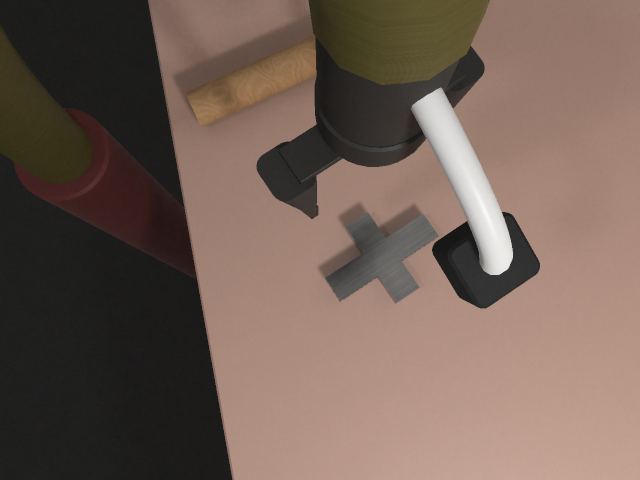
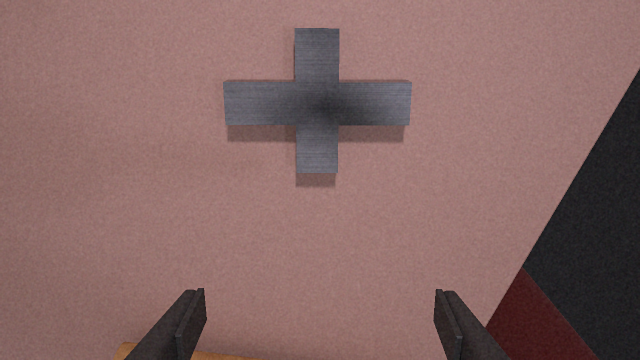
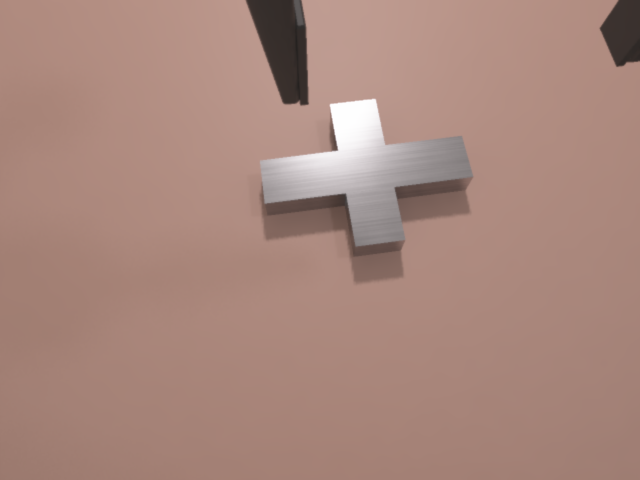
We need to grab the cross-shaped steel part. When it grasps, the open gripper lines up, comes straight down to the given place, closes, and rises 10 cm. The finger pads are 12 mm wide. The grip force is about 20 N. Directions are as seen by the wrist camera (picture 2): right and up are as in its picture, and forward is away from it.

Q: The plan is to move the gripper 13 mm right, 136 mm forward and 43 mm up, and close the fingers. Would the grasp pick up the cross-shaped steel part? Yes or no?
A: No

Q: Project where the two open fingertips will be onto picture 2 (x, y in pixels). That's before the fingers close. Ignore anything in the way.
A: (279, 177) and (400, 177)

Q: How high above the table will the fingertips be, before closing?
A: 6 mm
